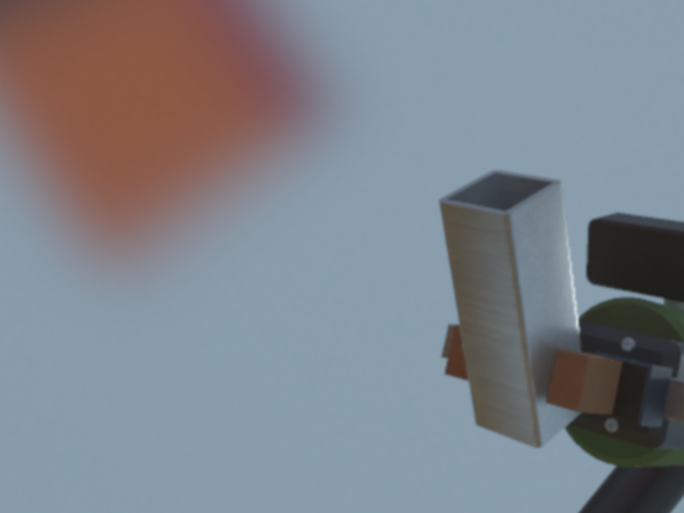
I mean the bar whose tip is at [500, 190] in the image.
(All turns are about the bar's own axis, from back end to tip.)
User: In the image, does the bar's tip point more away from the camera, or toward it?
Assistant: toward
